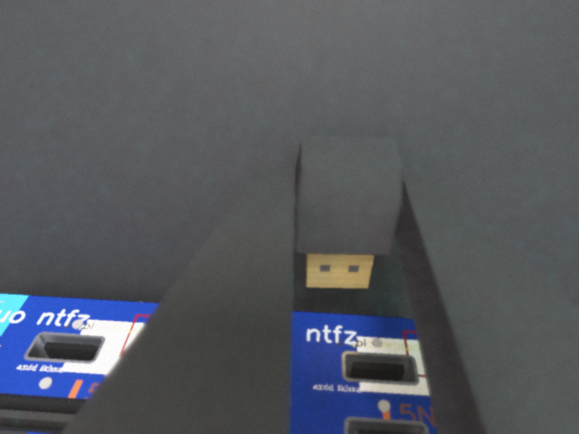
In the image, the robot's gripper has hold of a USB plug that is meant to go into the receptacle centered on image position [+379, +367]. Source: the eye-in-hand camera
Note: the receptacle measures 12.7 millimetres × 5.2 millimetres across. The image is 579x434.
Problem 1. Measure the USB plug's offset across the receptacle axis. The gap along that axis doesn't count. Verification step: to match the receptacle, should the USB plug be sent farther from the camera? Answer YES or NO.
NO
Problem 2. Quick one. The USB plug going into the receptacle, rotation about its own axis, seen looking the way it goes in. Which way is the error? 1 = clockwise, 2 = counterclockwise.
2
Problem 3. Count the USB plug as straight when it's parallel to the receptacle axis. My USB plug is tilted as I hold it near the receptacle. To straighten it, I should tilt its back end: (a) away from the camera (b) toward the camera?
a
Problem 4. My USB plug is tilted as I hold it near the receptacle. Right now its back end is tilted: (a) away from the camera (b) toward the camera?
b
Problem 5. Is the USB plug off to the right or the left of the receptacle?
It's off to the left.
